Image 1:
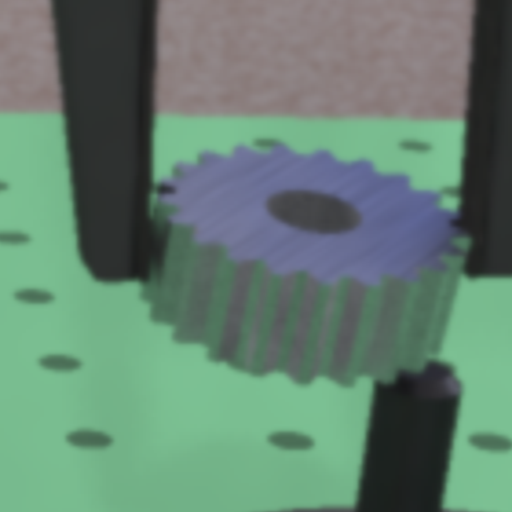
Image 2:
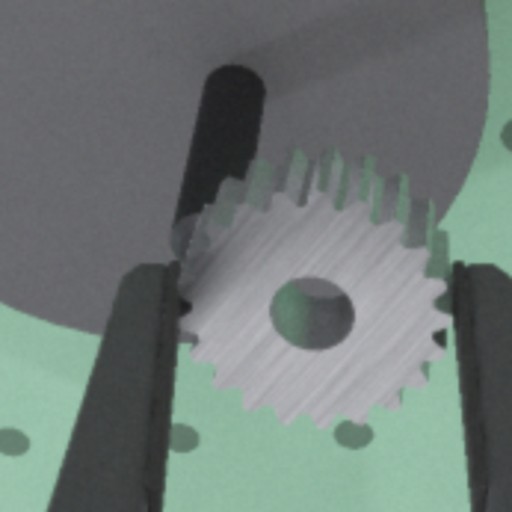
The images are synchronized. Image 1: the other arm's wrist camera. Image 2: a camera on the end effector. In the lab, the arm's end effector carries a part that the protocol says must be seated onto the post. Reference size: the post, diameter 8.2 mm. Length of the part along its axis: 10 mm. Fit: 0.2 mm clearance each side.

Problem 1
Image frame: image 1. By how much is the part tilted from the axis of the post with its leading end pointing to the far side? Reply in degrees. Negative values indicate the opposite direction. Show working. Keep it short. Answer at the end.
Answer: If it were straight, the part would be seen about 70° from end-on
It's seen about 64° from end-on
Its rear end leans 70 - 64 = 6° to the near side, so its leading end points to the far side
So: 6
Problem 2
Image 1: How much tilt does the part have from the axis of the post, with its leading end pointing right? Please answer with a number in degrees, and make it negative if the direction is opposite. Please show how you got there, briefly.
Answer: Leading end at x=291, y=310
10 mm back along its center line: x=313, y=210
If it were straight, that would be at x=305, y=204
The difference has a component of 9.5 px right
At about 11.42 px/mm, that's 9.5 / 11.42 = 0.8 mm
Its rear end leans asin(0.8 / 10) = 5° that way, so its leading end points left
So: -5
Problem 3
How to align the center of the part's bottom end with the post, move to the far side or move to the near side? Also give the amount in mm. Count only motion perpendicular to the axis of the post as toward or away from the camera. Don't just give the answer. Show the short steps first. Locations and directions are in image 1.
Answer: Image 1: leading end at x=291, y=310, post at x=420, y=369
Image 2: leading end at x=322, y=262, post at x=204, y=249
Let g be the gap along the axis, d the offset away from image 1's camera, and s the offset to the right in image 1
s ≈ -12.4 mm
In image 1 it looks 3.8 mm out along the axis: 0.94 g + 0.35 d + 0.01 s = 3.8
In image 2 it looks -0.8 mm out along the axis: 0.63 g + 0.78 d - 0.02 s = -0.8
Solving: g = 6.7 mm, d = -6.7 mm
So: Far side, 6.7 mm
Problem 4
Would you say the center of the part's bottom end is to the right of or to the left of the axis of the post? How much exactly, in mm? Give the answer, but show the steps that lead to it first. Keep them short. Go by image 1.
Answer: Leading end at x=291, y=310, post at x=420, y=369
Gap along the axis ≈ 6.8 mm
Pushed straight on, it lands at x=282, y=379
Its miss has a component of 135.6 px left
Scale that way ≈ 10.96 px/mm
Offset = 135.6 / 10.96 = 12.4 mm
So: Left, 12.4 mm
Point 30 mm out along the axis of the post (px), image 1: x=471, y=50
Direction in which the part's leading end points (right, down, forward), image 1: [-0.09, 0.80, 0.59]
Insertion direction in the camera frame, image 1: [-0.03, 0.88, 0.48]
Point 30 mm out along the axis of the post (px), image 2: x=167, y=446
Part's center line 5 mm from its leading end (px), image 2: x=317, y=288
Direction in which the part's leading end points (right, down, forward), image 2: [0.11, -0.37, 0.92]
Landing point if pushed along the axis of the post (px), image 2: x=325, y=223
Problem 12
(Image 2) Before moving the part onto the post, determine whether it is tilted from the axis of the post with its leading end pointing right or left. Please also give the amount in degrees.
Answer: Right, 4 deg
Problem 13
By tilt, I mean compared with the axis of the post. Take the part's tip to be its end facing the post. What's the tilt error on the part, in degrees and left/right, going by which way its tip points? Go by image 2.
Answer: 4° right
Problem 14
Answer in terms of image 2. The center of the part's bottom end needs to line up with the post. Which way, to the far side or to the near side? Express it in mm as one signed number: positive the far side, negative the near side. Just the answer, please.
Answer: 5.7
